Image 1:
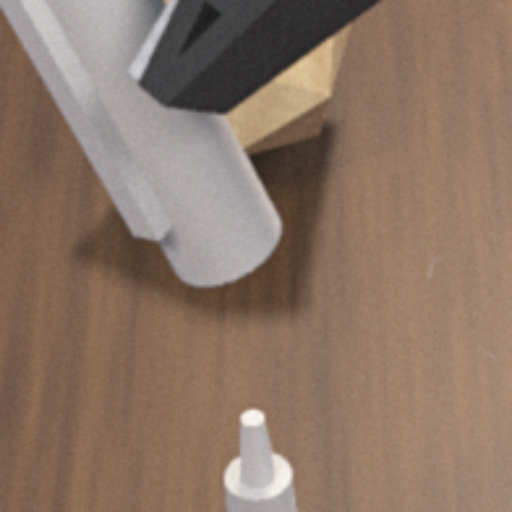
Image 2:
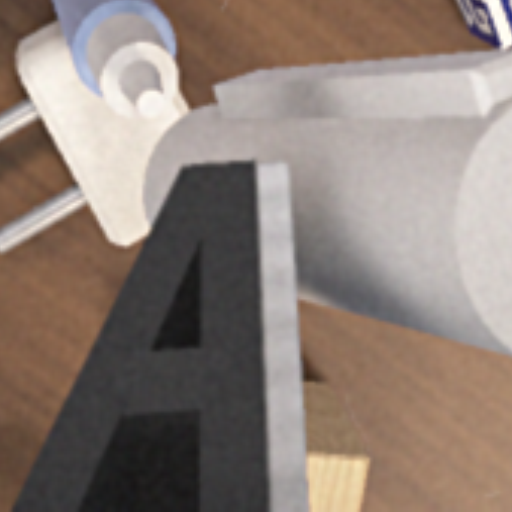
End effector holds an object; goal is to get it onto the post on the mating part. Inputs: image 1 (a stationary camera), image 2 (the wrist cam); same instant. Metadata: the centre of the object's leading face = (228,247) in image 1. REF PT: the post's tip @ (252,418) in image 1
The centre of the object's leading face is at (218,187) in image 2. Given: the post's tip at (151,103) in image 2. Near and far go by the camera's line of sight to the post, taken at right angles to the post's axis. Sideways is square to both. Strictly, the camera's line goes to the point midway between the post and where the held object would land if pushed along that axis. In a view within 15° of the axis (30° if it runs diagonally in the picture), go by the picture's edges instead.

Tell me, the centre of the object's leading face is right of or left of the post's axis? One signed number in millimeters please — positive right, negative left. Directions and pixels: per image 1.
-0.8
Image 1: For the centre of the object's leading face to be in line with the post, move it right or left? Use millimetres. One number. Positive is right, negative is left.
0.8
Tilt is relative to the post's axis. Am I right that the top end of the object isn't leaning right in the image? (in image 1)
Yes
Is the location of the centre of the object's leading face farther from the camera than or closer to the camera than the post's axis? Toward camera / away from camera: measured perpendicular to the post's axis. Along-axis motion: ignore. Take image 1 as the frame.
Farther
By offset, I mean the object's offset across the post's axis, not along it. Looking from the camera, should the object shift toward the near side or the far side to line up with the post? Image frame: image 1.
Near side
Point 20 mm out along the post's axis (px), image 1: (240,293)
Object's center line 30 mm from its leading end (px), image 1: (118,46)
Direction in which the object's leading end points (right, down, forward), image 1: [0.34, 0.75, 0.57]
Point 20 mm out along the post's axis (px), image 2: (181,163)
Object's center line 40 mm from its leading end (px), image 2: (494,219)
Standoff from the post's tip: 25.3 mm
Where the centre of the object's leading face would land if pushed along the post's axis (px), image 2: (173,108)
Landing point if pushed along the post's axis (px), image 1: (244,406)
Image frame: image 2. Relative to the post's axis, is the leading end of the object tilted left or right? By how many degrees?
Left, 18°
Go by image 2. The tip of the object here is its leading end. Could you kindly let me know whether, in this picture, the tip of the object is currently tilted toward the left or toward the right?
The tip is tilted toward the left.
